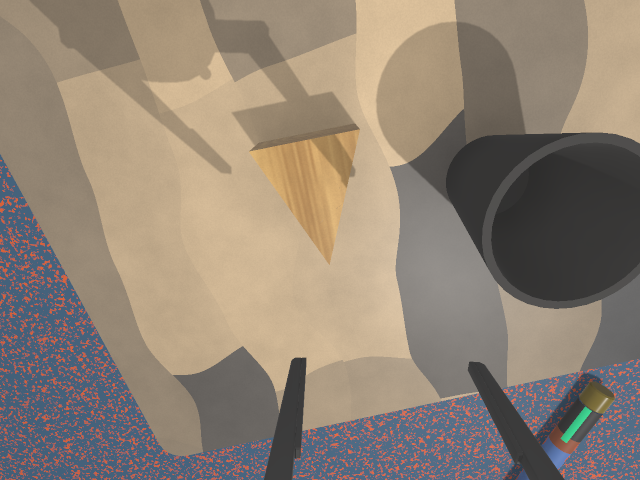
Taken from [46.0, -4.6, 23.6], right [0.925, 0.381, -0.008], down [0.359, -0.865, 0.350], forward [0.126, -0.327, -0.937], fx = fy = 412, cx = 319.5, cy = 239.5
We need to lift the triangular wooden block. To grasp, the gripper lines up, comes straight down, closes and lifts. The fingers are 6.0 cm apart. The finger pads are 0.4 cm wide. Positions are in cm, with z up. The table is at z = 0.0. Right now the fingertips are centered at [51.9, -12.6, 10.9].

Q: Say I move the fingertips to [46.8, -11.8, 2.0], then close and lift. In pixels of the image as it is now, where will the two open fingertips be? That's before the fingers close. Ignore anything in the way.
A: [231, 218] and [340, 221]

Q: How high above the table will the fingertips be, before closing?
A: 2.0 cm

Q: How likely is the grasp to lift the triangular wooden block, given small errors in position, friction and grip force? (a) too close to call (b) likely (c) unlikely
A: b
